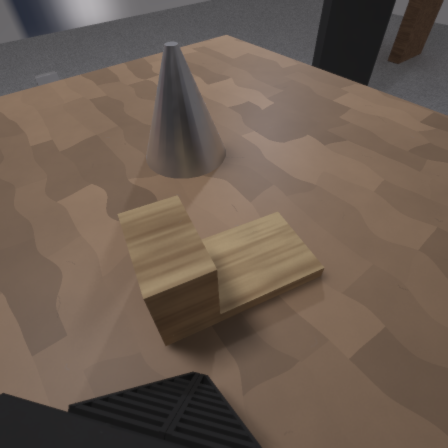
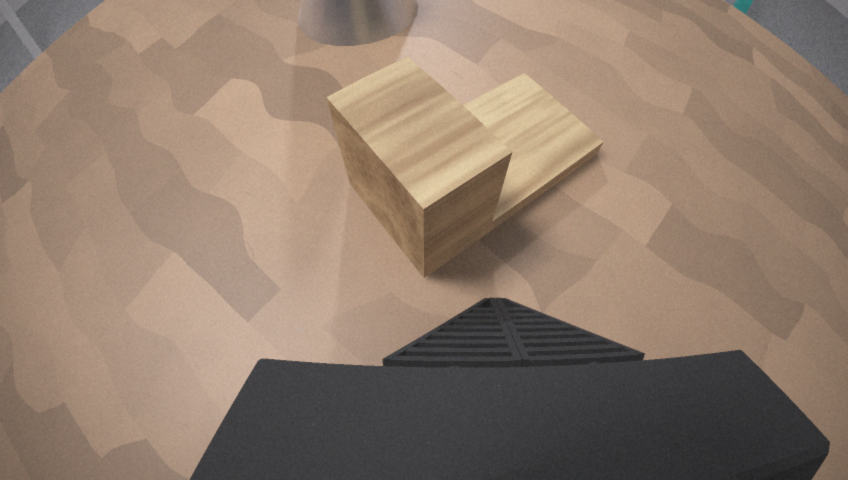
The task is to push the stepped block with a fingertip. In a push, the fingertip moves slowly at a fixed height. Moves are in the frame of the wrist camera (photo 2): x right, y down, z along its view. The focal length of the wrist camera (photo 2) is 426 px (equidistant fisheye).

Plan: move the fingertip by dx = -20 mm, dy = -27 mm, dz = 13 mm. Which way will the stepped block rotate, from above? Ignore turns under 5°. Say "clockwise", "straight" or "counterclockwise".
clockwise

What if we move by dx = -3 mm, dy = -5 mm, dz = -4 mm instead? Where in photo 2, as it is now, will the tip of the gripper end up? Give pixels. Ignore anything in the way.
[488, 303]

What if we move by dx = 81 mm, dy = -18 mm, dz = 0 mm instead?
[687, 261]

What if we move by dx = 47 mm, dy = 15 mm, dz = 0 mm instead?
[611, 348]

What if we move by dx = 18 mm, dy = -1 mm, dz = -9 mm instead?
[548, 313]
